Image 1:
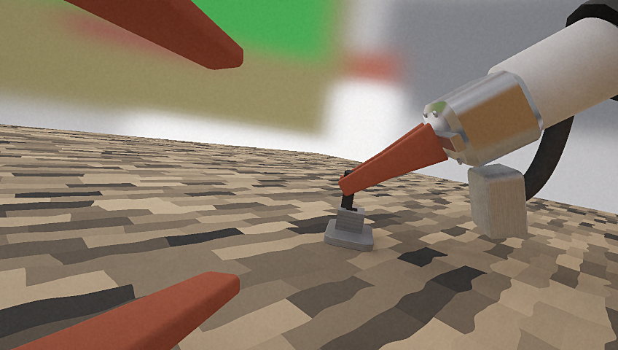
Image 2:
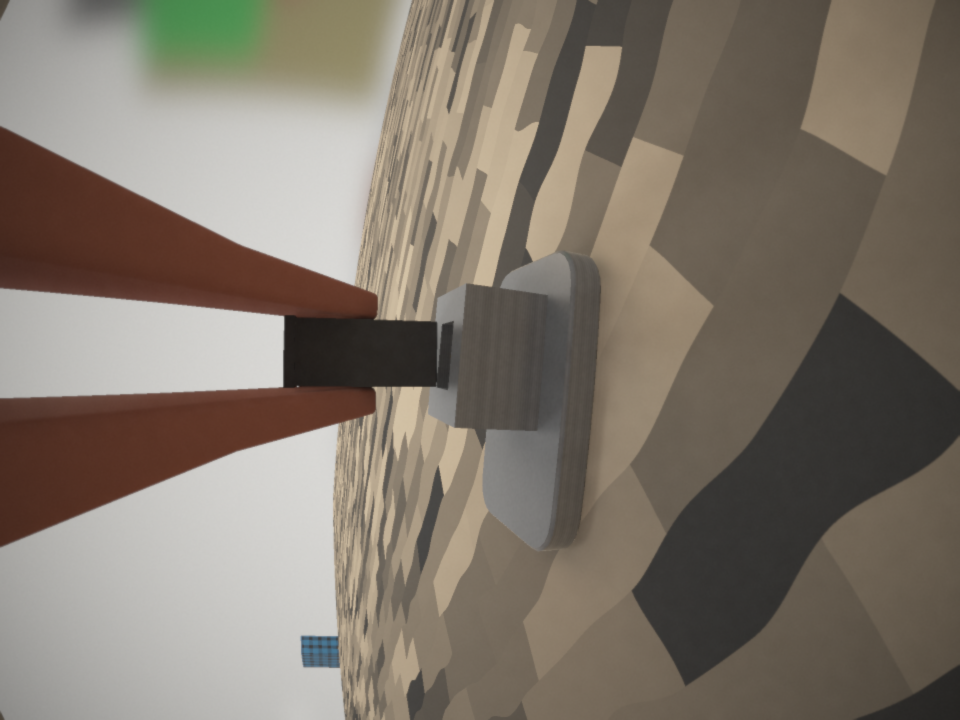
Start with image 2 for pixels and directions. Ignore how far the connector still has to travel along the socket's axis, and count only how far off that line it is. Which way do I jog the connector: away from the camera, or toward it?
toward
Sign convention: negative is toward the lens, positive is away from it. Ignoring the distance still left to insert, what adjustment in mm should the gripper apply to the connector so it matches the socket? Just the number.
-4.4
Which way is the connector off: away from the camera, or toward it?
away
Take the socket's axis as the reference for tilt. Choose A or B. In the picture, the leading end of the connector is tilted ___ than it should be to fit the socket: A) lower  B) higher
B
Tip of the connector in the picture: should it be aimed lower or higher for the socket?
lower
